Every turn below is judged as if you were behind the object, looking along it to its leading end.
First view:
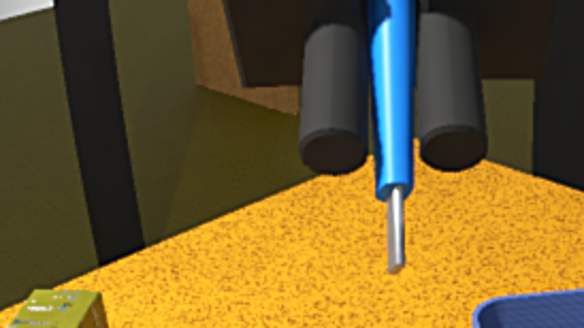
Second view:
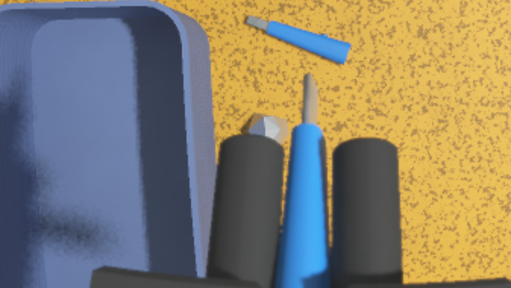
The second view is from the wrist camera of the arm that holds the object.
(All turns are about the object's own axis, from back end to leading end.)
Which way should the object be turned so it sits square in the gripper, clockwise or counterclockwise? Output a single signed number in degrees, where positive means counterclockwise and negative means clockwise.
-16.0
